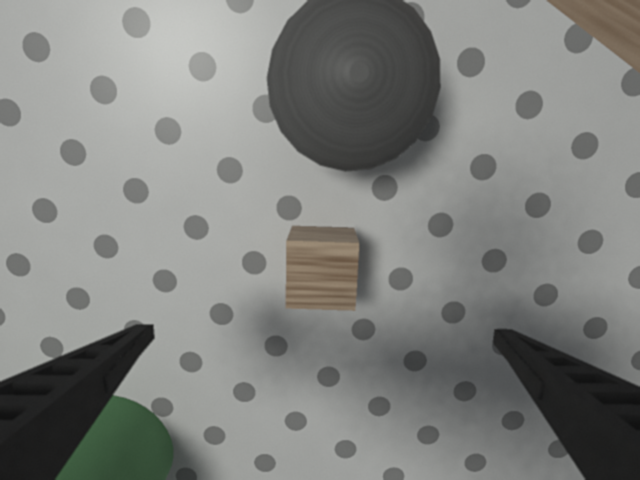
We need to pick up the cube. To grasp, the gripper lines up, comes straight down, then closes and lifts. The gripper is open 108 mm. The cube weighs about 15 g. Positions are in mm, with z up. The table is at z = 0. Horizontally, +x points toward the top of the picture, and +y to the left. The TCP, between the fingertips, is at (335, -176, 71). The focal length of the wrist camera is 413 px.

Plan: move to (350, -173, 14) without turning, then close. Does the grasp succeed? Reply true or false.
true

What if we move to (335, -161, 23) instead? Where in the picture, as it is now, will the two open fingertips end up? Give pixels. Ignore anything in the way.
(165, 280) and (415, 283)

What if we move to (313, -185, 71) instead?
(189, 391) and (515, 396)

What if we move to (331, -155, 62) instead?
(105, 330) and (421, 335)
